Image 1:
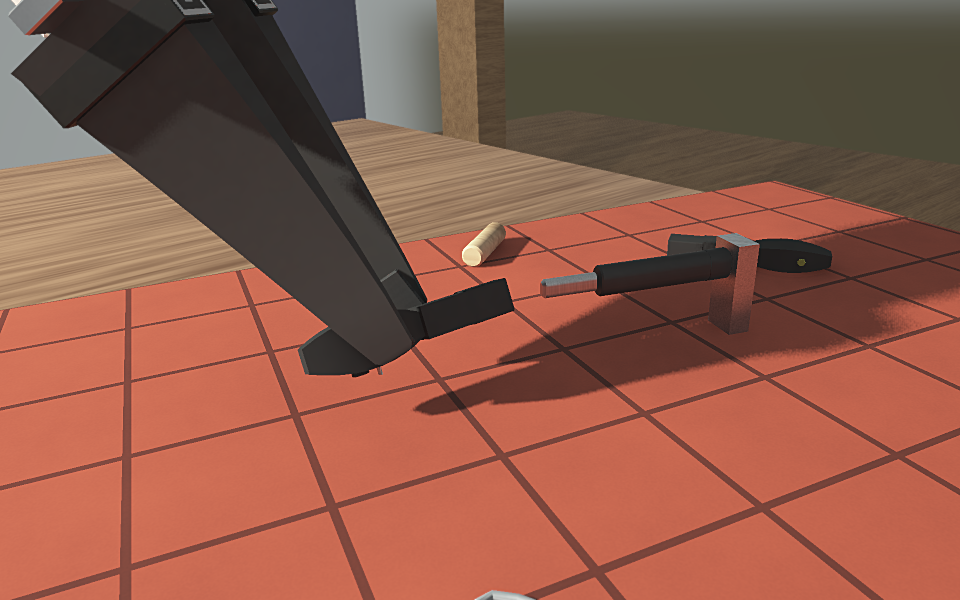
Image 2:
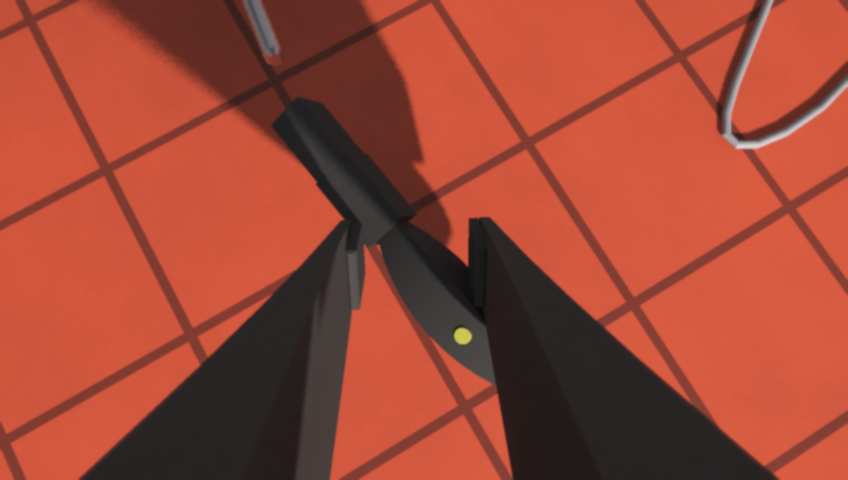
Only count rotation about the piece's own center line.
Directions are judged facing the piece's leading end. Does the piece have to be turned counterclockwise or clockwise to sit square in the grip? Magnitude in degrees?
Counterclockwise, 23 degrees
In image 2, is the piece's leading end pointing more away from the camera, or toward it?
Away
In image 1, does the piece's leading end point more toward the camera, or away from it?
Away
